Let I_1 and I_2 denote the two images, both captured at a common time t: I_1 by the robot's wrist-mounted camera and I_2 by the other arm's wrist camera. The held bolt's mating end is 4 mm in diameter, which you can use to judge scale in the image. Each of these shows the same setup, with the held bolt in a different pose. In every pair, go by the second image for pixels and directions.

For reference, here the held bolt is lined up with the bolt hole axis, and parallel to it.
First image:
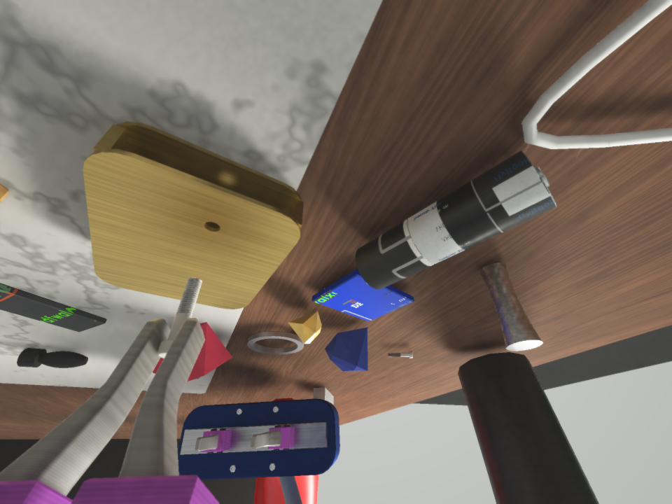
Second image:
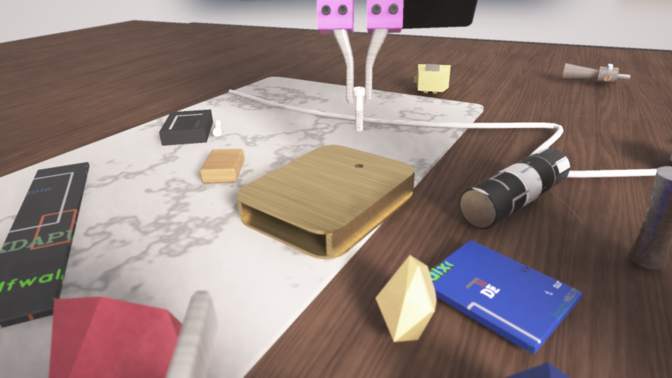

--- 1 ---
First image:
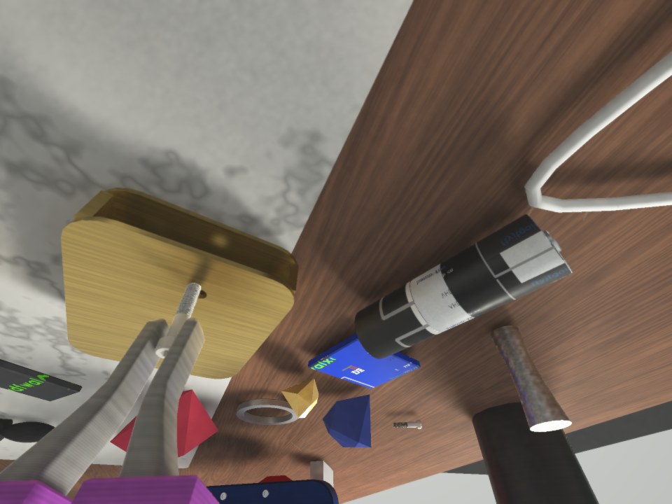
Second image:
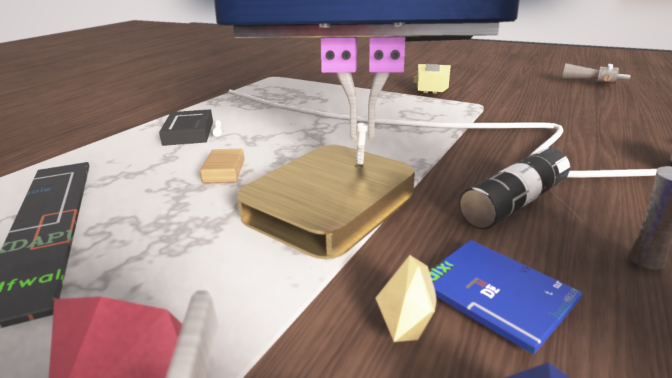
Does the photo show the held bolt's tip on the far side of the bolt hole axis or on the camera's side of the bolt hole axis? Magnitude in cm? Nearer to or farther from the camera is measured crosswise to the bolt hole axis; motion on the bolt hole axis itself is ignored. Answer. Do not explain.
0.4 cm to the far side
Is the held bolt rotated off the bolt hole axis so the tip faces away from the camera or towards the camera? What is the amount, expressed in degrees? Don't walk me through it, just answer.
2.2 degrees towards
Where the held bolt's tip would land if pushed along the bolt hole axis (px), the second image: (359, 163)
